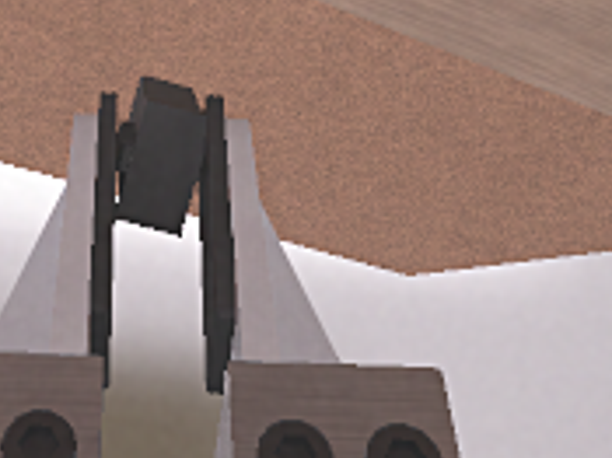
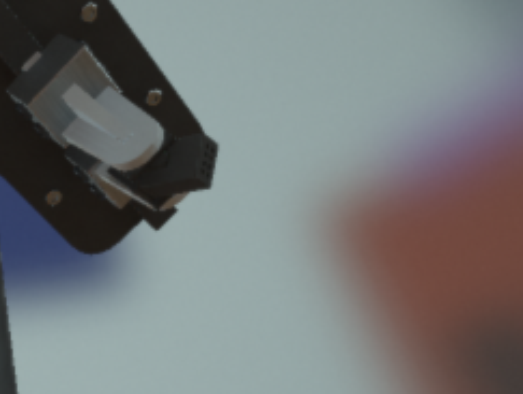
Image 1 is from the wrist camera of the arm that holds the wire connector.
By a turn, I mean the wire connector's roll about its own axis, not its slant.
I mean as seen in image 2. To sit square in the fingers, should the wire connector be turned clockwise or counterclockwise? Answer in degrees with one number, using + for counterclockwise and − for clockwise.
-14
